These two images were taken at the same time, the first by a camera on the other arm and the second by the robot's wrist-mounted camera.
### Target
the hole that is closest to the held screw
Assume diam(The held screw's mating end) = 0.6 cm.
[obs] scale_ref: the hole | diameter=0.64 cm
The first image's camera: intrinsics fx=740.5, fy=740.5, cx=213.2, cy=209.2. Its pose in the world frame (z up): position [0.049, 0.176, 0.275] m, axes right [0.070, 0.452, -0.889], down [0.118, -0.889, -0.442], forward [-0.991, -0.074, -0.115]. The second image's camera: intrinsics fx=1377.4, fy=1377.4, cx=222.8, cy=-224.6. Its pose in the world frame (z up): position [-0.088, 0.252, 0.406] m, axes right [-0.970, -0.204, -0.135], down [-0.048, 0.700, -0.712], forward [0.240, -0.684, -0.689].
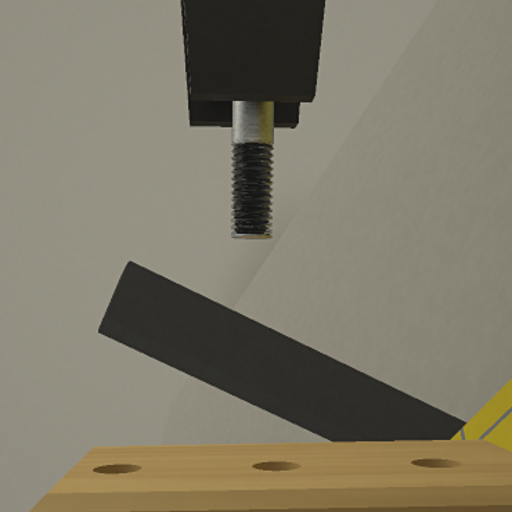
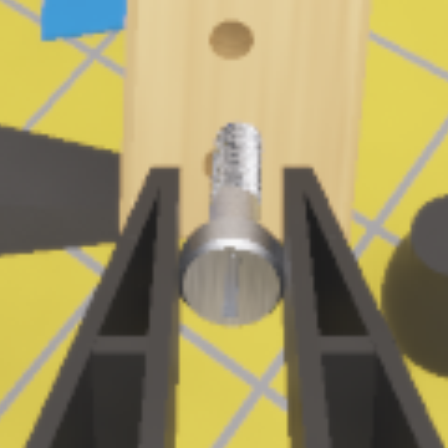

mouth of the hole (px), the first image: [276, 466]
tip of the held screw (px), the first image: [251, 238]
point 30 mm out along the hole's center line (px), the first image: [269, 238]
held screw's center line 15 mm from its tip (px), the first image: [253, 130]
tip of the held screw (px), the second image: [238, 141]
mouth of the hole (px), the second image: [231, 40]
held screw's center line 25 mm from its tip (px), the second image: [231, 279]
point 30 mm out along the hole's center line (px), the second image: [238, 158]
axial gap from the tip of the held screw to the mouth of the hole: 30.1 mm
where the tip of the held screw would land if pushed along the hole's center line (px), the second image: [231, 24]
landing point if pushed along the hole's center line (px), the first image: [257, 466]
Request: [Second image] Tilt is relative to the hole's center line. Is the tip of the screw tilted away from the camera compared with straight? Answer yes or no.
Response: no
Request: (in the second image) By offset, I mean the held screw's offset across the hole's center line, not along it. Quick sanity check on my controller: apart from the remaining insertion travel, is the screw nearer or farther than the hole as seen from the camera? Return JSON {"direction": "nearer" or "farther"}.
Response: {"direction": "nearer"}
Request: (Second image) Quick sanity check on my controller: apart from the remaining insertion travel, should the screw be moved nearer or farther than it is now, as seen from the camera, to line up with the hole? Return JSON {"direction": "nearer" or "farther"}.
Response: {"direction": "farther"}
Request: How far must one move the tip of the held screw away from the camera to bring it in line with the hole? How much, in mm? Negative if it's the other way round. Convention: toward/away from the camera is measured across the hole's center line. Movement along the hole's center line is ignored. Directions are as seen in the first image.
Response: +0.3
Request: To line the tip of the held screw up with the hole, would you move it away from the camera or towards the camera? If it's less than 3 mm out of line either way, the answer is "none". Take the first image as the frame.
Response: none
